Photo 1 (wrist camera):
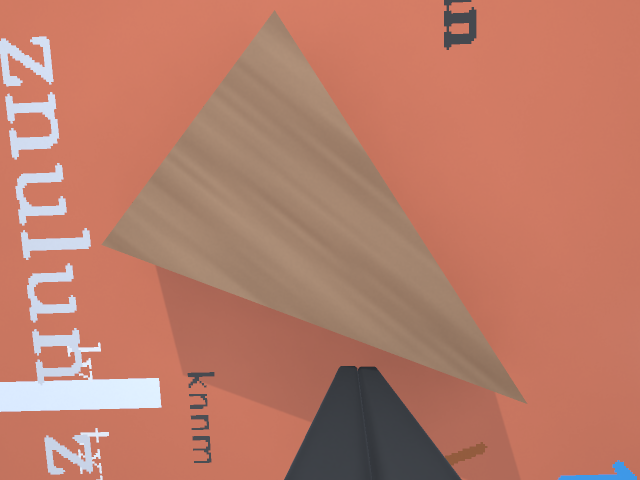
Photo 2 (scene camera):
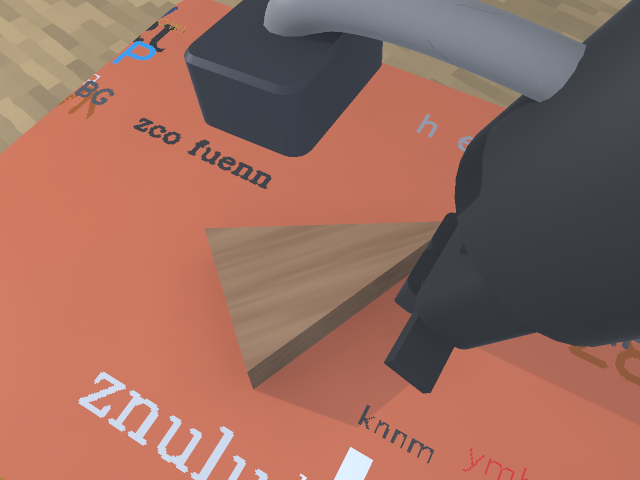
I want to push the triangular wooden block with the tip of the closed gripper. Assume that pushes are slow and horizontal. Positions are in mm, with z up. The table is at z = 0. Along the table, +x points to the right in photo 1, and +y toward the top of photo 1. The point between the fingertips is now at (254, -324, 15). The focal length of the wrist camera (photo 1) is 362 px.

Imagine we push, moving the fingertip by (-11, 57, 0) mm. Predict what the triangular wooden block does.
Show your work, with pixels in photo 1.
The push goes from (357, 376) to (317, 171).
In photo 1, it goes mostly up.
The center of mass is at (306, 223).
The push's line passes right of the center of mass.
Pushing up, right of the center of mass, turns it counterclockwise.
Answer: It slides, and turns counterclockwise by about 30° (seen from above).

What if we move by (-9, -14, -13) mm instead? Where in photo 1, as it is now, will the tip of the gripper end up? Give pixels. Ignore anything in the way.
(324, 399)

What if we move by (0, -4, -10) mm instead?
(354, 374)
